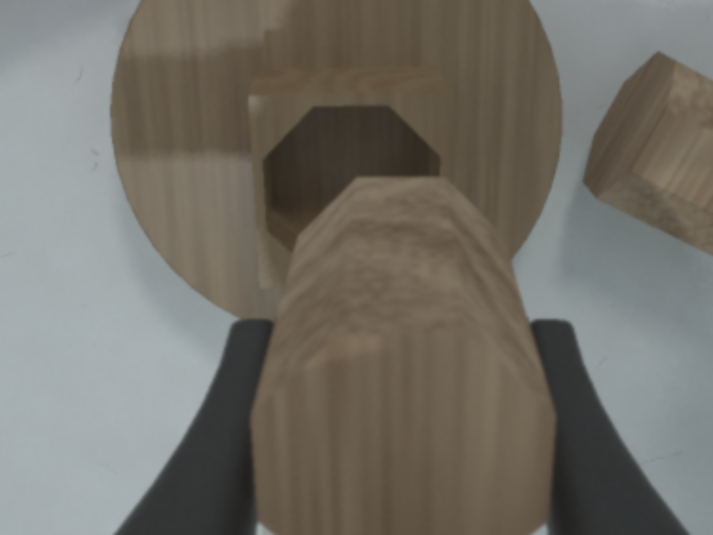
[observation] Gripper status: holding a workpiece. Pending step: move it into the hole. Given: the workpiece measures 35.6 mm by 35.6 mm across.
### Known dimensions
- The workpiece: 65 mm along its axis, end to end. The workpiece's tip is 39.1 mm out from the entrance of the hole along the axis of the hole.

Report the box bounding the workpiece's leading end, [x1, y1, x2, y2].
[298, 176, 503, 367]
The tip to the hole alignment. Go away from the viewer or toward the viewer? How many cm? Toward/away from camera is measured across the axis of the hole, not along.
0.5 cm toward
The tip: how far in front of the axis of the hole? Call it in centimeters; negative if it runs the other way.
-0.5
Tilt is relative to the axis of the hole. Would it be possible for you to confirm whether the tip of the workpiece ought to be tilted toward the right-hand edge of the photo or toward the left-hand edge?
It ought to be tilted toward the left-hand edge.
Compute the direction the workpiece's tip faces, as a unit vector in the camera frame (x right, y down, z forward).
[-0.01, -0.43, 0.90]
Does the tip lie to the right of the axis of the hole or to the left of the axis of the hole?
right
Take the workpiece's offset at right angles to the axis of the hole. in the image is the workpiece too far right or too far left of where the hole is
too far right
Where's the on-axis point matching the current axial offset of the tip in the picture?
(359, 257)
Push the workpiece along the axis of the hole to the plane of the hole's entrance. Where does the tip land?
(387, 210)
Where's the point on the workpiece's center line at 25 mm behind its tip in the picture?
(401, 333)
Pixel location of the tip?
(400, 275)
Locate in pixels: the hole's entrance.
(352, 194)
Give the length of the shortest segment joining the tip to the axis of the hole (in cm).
0.8
